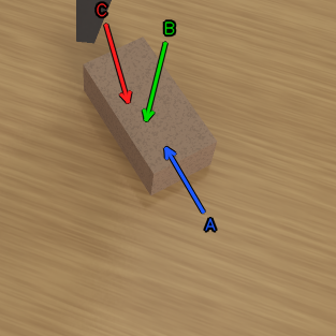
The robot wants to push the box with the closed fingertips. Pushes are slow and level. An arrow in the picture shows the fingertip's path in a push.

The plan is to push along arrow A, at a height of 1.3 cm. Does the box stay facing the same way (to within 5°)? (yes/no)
yes

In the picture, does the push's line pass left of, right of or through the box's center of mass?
Through it

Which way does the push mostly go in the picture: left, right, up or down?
up
